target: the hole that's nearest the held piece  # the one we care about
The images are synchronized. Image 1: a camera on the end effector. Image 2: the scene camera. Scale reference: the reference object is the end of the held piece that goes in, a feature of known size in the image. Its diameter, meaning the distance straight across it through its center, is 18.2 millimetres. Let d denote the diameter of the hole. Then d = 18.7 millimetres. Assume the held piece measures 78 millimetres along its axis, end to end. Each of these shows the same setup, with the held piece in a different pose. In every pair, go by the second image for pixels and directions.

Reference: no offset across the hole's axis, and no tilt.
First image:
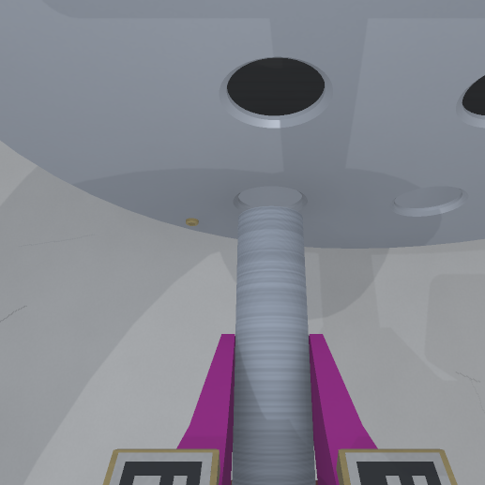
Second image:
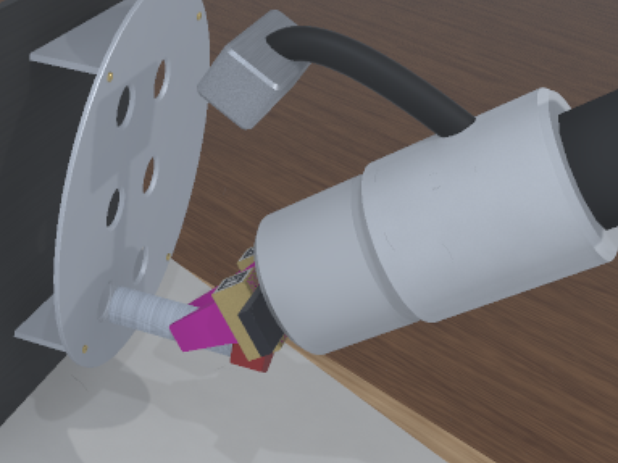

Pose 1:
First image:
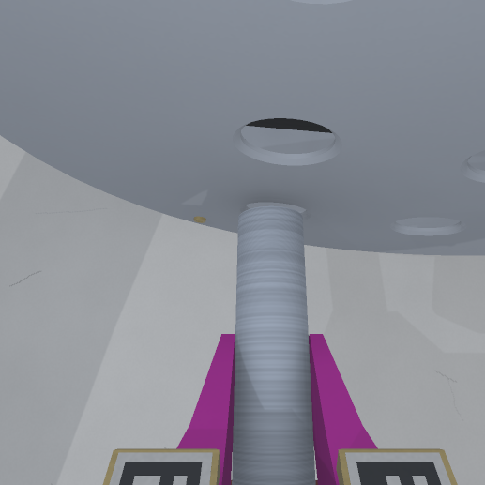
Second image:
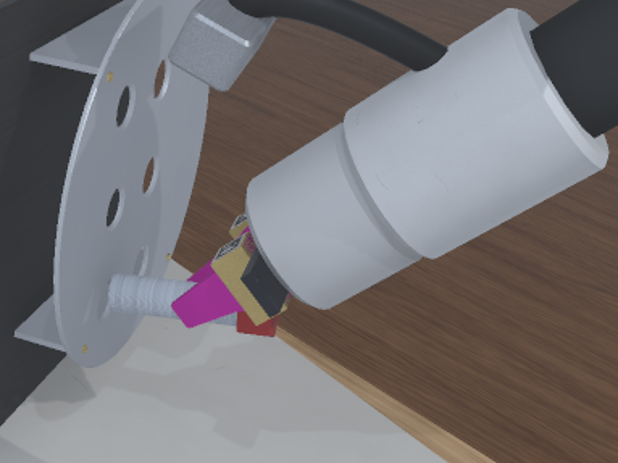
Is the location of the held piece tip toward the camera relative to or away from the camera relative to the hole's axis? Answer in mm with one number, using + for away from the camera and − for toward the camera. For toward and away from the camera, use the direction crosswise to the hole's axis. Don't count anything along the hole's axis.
-4.7
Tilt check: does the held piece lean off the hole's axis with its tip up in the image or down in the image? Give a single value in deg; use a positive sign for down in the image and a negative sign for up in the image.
8

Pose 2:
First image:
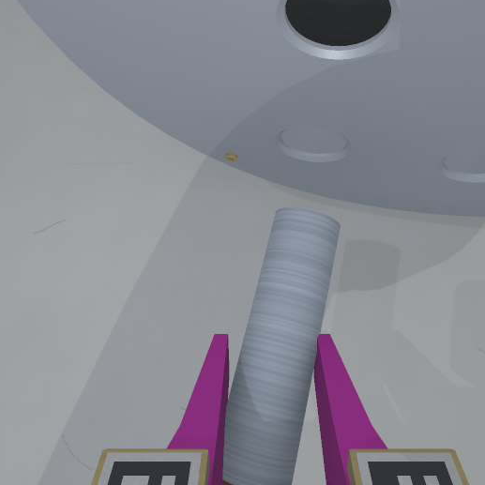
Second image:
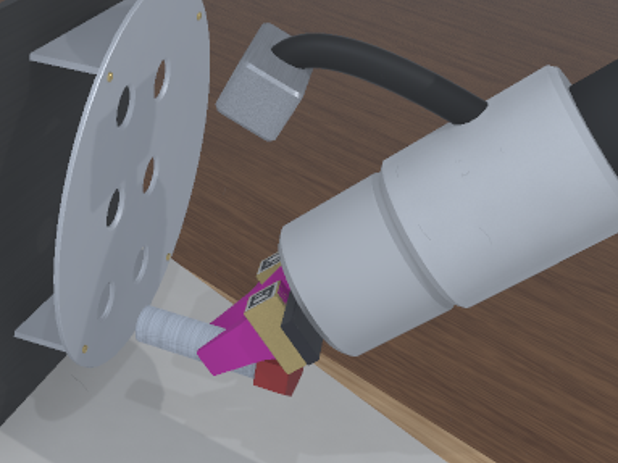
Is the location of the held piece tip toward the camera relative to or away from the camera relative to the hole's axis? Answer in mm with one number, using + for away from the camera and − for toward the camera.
4.6
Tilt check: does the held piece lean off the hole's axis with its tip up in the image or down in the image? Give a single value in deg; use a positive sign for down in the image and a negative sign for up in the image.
-2

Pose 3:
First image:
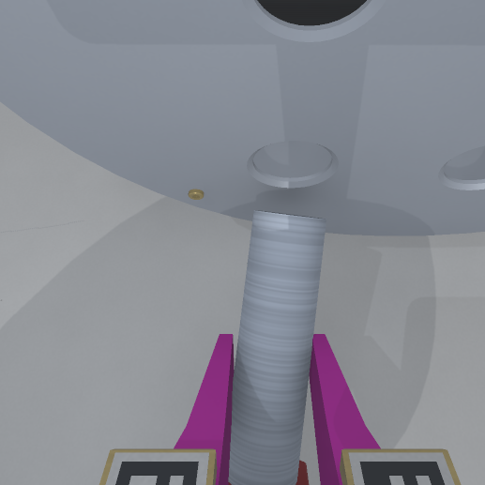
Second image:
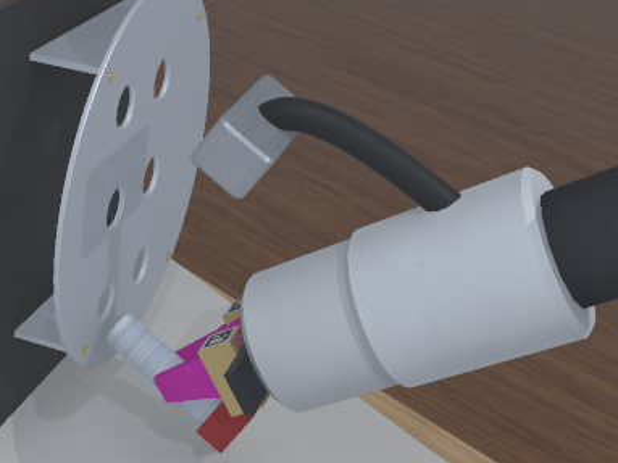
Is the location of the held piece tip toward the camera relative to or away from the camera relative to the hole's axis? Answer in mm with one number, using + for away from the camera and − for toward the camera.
6.1
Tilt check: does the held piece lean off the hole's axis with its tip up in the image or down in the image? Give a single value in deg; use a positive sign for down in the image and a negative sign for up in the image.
-25
